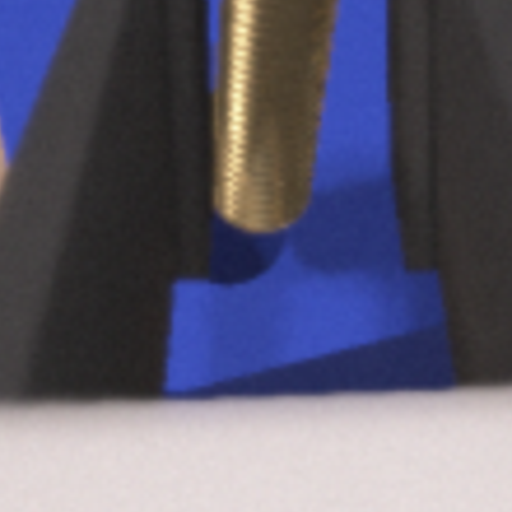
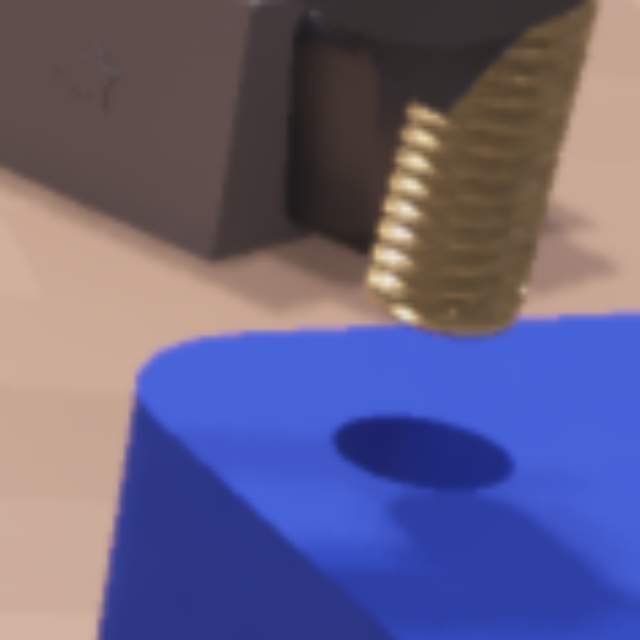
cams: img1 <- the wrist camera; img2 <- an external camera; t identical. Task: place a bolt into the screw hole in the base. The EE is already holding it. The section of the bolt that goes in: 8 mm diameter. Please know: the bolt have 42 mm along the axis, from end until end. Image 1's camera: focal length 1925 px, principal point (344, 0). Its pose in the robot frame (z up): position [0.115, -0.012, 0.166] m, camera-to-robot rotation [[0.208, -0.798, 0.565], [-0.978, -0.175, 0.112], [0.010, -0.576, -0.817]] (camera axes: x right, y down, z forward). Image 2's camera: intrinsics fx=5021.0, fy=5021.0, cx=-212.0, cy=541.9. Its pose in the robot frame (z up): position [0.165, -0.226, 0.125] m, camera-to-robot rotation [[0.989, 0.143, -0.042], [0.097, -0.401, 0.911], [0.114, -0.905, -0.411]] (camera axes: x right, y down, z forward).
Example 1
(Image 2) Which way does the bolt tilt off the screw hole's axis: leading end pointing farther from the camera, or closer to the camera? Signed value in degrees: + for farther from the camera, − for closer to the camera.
4

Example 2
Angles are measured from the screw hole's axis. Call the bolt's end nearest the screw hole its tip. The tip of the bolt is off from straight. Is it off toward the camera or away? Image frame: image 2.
away

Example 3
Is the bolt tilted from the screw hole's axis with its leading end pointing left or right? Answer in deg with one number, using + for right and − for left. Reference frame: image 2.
-4

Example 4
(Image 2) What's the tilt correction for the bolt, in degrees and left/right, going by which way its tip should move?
4° right

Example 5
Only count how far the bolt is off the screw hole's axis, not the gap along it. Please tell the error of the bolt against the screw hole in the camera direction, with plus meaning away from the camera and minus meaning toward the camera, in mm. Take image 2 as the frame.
-3.1 mm
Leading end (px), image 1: (260, 190)
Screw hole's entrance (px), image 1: (228, 233)
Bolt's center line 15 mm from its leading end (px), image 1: (271, 78)
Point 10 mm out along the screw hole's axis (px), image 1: (223, 170)
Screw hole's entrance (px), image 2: (423, 452)
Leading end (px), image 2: (441, 305)
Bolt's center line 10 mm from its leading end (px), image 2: (487, 122)
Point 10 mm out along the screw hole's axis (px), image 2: (456, 270)
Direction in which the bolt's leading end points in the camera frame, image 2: [-0.16, 0.87, 0.47]
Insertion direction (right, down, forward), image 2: [-0.11, 0.90, 0.41]
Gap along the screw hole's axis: 9.2 mm
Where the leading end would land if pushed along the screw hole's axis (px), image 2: (411, 474)
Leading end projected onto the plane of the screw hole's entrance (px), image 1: (263, 247)
